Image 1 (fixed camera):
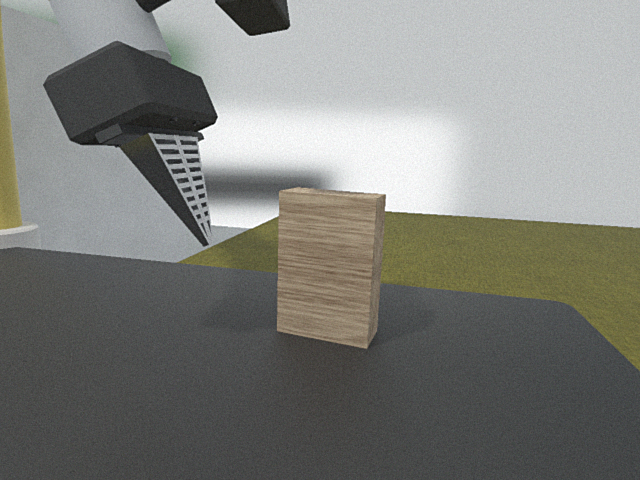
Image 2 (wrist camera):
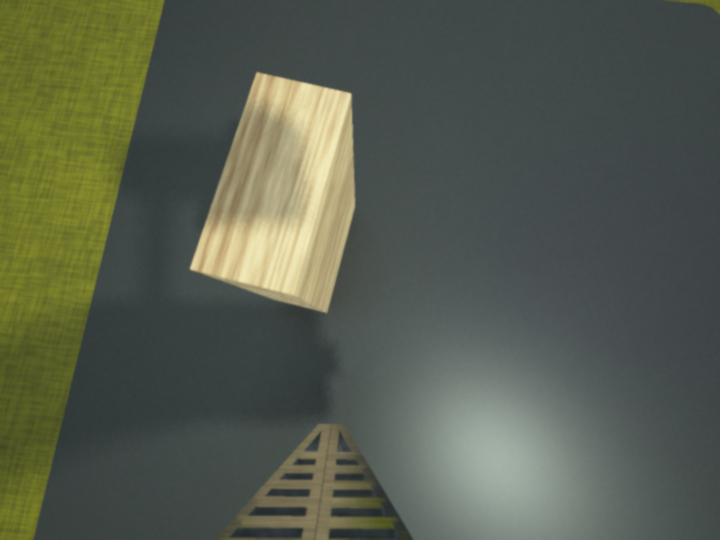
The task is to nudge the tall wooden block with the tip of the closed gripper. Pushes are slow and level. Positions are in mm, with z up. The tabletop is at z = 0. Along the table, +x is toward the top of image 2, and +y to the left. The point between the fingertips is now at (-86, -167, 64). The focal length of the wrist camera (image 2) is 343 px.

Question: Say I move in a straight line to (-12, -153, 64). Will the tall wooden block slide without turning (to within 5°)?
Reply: Yes

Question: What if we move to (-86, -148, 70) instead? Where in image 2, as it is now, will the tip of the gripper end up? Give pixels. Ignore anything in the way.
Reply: (277, 433)

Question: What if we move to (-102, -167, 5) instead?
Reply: (339, 429)

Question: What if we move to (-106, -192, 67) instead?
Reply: (401, 491)

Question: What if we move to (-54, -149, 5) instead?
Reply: (309, 337)
